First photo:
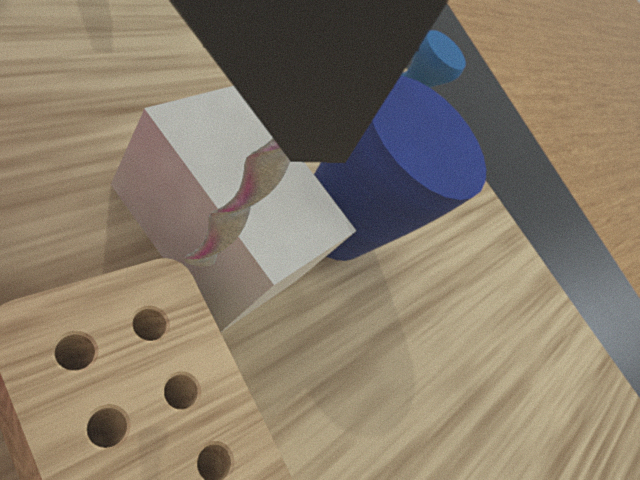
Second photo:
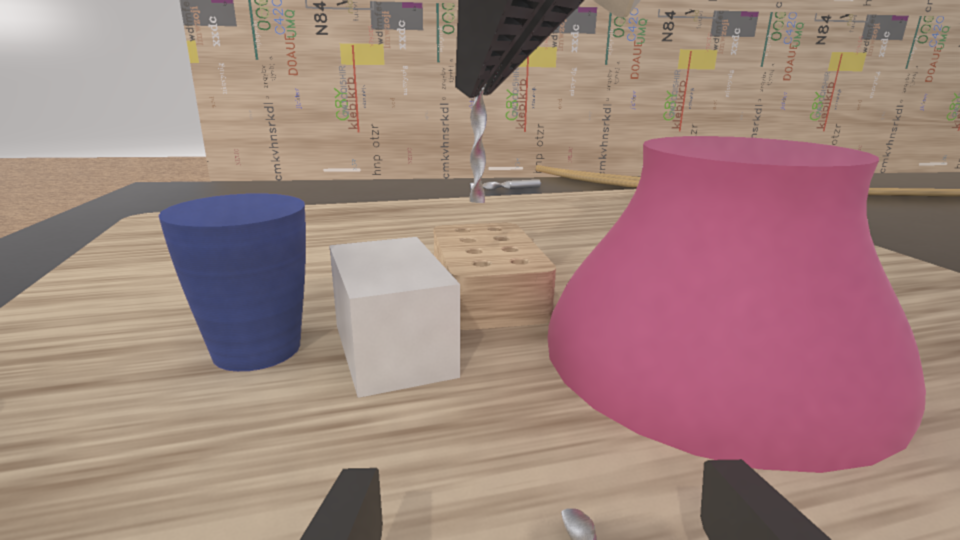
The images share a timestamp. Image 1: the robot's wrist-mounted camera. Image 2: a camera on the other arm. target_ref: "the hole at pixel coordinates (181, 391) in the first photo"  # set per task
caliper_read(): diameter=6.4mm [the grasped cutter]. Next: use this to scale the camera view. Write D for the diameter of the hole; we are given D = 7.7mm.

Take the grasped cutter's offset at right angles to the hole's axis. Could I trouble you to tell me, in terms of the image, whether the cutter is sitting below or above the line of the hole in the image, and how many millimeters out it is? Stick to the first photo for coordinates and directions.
Above, 17.0 mm
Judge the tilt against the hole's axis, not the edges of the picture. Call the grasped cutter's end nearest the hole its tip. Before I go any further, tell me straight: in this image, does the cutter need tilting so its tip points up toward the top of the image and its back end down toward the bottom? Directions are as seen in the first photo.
Yes
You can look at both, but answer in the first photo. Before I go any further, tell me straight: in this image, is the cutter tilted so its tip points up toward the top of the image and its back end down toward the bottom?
No
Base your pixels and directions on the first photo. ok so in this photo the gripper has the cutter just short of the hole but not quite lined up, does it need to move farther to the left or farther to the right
farther to the right
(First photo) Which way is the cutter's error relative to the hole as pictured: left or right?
Left
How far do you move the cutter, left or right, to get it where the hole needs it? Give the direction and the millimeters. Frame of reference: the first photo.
8.4 mm right
